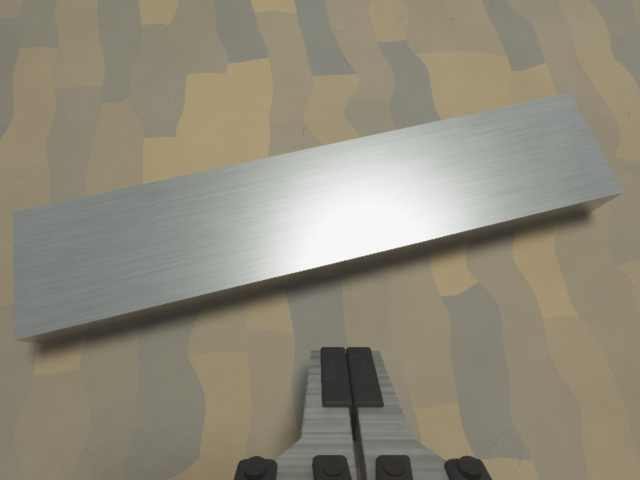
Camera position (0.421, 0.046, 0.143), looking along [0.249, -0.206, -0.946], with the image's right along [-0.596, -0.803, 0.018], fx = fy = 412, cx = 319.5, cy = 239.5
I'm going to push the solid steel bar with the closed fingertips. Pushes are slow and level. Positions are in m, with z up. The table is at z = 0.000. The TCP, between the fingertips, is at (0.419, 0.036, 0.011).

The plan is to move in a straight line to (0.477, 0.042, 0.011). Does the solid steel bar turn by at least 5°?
Yes
